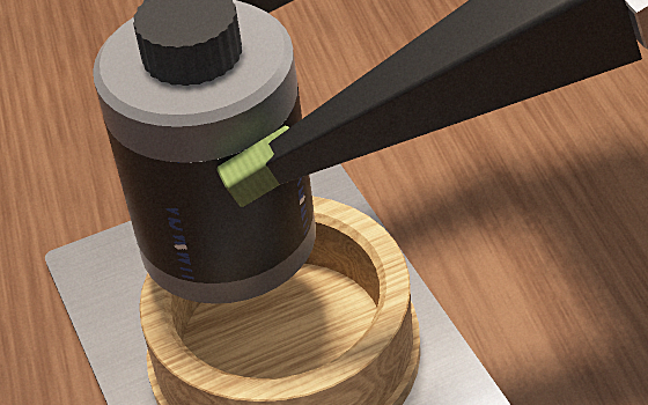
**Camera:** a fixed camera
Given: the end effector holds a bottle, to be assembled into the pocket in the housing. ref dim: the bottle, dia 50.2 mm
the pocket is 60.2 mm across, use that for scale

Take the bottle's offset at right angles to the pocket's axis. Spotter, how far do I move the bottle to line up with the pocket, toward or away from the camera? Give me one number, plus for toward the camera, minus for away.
+12 mm
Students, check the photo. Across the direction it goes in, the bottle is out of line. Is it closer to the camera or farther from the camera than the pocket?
Farther
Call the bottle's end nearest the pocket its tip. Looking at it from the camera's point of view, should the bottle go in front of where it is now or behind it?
front
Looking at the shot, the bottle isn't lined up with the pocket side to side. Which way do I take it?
Right
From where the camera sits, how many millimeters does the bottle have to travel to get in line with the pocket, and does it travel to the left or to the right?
10 mm, to the right
